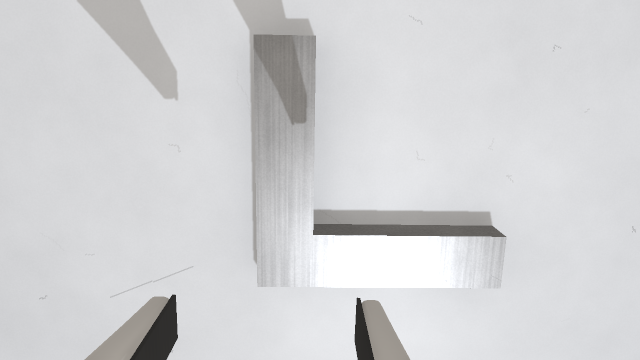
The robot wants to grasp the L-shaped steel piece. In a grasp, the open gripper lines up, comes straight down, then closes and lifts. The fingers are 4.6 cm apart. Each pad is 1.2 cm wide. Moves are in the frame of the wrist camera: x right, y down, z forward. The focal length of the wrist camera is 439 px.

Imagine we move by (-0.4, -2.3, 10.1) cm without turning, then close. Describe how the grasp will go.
It's held firmly, and lifts cleanly.
